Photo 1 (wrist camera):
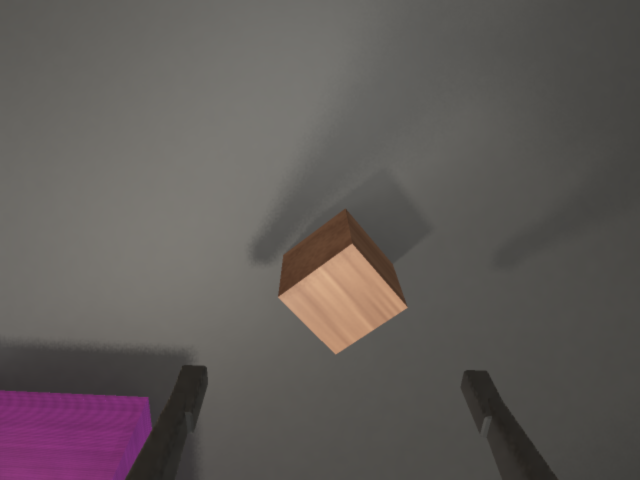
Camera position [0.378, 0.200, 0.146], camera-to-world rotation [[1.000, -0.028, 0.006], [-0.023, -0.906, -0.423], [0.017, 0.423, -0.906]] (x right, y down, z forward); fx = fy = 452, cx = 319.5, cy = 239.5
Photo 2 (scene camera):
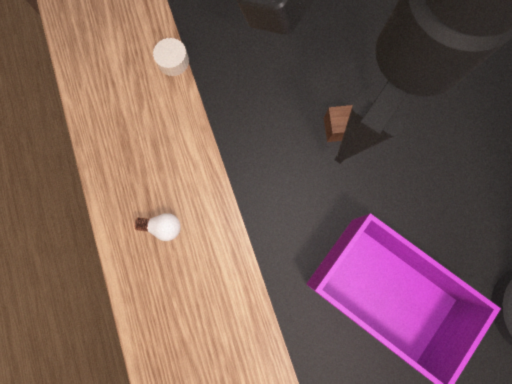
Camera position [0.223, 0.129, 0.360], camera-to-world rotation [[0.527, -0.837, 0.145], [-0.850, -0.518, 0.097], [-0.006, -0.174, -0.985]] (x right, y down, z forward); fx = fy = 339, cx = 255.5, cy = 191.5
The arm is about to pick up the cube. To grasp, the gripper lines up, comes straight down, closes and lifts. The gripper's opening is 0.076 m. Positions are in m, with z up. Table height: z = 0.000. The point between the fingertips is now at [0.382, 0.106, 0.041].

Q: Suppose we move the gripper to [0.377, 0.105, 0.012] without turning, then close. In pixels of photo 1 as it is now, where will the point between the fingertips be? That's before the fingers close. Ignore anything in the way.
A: [316, 323]

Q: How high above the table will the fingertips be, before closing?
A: 0.012 m

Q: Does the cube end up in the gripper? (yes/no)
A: no
